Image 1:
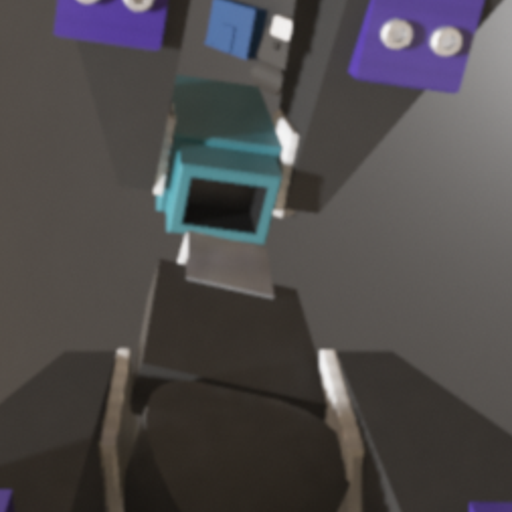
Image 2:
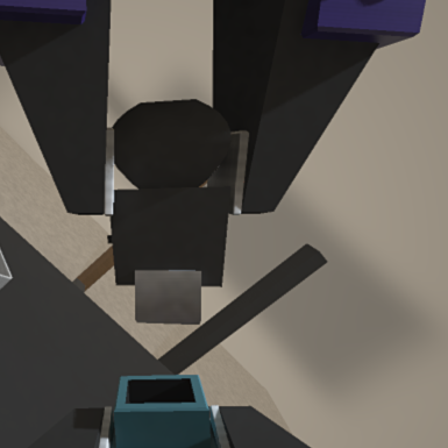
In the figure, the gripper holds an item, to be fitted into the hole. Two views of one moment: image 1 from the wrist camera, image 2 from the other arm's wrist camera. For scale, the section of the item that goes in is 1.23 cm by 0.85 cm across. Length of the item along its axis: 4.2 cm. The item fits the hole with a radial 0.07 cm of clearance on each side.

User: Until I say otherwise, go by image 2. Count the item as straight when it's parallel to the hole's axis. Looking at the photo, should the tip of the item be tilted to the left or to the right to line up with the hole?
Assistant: To the right.
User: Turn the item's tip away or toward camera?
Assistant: away
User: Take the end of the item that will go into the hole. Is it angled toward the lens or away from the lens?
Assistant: Toward the lens
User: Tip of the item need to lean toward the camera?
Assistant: No
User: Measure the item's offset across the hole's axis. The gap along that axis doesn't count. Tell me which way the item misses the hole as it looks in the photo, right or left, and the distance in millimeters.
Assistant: Right, 2.6 millimeters
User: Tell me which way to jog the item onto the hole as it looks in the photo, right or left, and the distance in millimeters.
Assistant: Left, 2.6 millimeters
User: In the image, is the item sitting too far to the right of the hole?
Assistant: Yes
